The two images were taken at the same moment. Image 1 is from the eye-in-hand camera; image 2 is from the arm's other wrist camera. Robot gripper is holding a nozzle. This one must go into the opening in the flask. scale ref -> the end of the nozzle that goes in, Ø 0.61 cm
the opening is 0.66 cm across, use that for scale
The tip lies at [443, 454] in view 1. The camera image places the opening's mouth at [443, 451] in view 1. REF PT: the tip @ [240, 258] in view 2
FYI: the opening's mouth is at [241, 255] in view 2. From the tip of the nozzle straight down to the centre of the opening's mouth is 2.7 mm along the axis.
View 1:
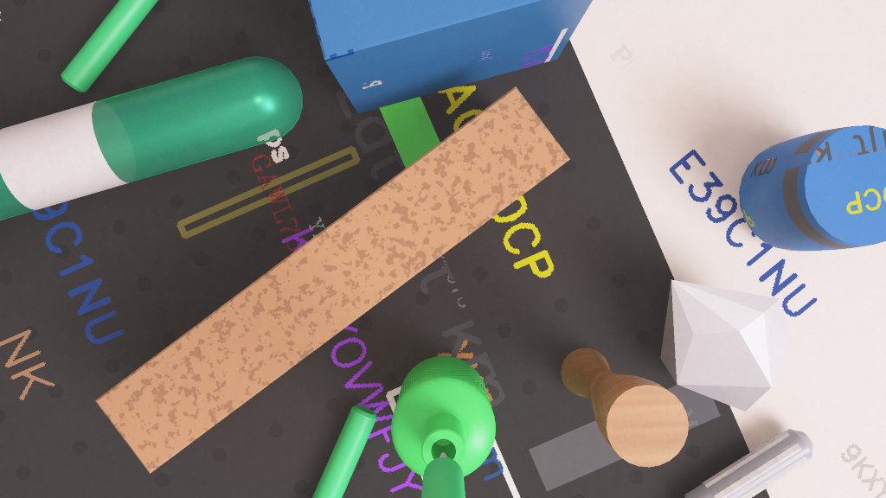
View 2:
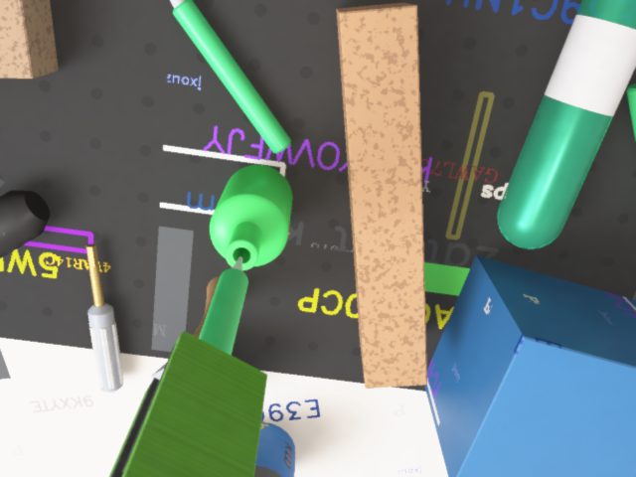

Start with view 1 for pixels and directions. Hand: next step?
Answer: It's lined up and straight, so push it straight in.
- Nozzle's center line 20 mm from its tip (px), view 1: [443, 478]
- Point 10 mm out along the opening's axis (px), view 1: [443, 462]
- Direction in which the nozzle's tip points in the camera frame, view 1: [0.00, 0.00, 1.00]
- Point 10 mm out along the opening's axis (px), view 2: [238, 267]
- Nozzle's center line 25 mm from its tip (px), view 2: [231, 289]
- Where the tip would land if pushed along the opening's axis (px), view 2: [241, 255]
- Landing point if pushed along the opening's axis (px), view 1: [443, 451]

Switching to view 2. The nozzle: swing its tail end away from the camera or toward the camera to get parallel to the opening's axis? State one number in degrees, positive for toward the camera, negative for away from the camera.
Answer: 0
